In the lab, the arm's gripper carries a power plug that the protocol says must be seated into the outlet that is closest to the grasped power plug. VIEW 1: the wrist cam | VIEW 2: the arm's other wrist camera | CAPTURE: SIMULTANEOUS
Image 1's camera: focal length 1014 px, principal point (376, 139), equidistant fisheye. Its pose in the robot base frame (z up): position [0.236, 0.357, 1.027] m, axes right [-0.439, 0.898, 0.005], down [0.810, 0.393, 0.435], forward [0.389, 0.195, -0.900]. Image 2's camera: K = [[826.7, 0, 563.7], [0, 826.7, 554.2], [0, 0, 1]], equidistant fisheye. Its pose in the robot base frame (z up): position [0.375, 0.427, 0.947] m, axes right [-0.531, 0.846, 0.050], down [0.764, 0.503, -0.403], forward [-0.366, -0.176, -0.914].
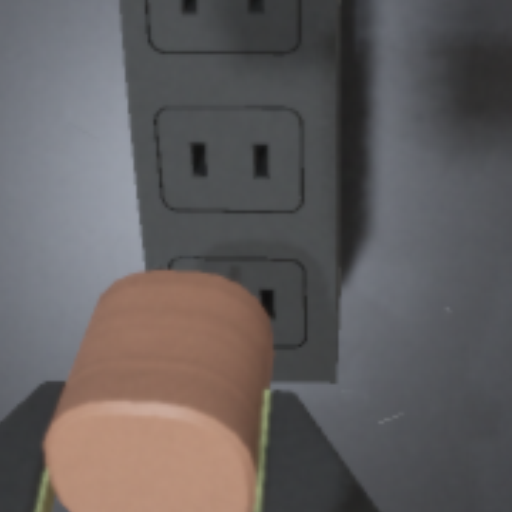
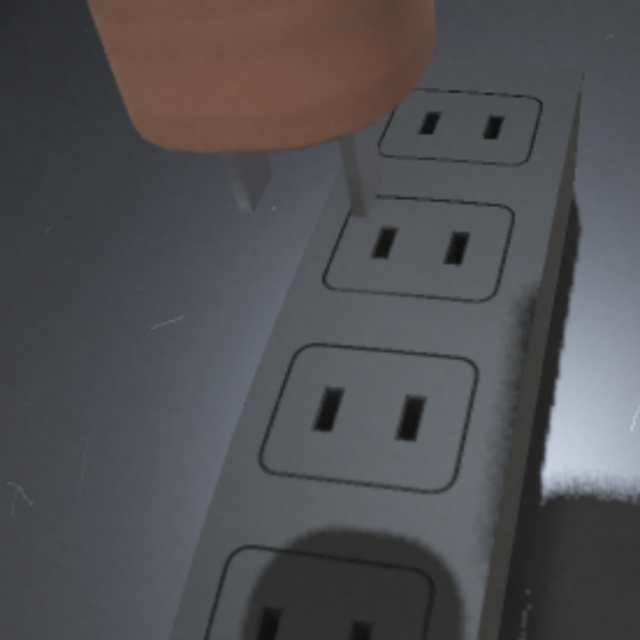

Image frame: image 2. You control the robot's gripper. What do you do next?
It's lined up and straight, so push it straight in.

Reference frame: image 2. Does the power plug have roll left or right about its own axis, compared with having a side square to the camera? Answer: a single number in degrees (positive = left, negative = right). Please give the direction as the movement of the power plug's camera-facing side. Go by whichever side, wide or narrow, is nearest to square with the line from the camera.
26.6
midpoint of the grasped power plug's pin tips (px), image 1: (198, 279)
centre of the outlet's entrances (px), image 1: (229, 161)
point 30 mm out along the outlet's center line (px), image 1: (209, 238)
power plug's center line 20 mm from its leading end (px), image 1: (180, 353)
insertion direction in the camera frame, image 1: [-0.01, -0.44, 0.90]
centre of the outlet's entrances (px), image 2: (369, 413)
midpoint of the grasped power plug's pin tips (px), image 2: (311, 198)
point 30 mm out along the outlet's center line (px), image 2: (332, 274)
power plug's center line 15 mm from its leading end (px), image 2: (285, 83)
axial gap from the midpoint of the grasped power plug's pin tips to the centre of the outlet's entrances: 42.6 mm
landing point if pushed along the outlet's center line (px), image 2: (368, 415)
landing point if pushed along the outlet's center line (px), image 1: (229, 162)
